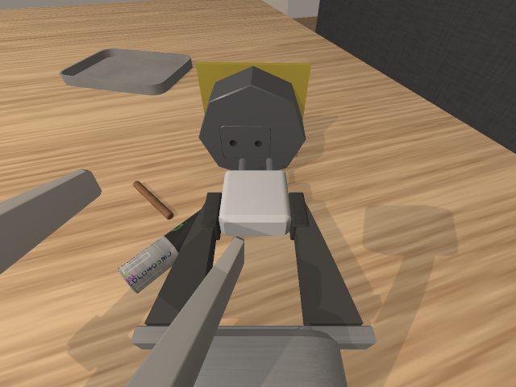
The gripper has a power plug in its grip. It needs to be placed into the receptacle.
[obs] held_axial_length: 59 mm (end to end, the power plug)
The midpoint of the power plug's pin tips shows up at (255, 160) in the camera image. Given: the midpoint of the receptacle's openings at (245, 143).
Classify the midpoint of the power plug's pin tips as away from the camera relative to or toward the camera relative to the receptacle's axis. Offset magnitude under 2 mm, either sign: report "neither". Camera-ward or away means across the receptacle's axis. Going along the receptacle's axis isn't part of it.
neither
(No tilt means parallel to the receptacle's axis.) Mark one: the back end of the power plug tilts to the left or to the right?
right
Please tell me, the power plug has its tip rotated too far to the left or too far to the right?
Too far to the left.
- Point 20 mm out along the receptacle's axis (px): (244, 160)
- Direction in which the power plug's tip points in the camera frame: [0.00, -0.73, 0.68]
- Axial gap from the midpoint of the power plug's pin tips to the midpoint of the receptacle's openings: 17.3 mm
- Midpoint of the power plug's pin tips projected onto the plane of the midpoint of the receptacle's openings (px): (256, 145)
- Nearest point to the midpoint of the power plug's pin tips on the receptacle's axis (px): (244, 158)
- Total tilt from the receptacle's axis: 2.1°
